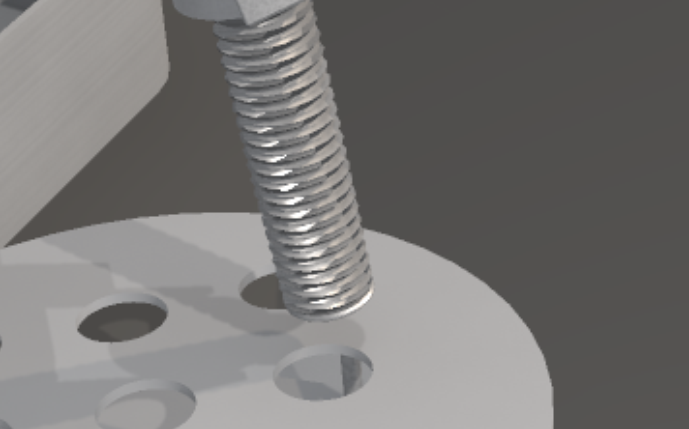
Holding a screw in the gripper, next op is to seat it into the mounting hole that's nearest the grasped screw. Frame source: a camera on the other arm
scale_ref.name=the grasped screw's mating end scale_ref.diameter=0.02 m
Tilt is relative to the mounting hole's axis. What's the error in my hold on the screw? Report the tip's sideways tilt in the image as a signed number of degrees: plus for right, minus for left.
6.9°
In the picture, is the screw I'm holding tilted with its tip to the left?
No
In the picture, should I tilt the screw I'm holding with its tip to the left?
Yes
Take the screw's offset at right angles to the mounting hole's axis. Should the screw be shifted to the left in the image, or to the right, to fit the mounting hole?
It should be shifted to the left.
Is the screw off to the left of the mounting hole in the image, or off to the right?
It's off to the right.
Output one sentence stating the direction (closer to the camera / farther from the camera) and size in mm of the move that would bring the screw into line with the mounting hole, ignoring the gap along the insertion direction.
Move it 11 mm closer to the camera.
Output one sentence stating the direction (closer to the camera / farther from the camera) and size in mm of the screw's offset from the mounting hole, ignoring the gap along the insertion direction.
The screw is 11 mm farther from the camera.
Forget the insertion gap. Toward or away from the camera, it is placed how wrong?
Too far away from the camera
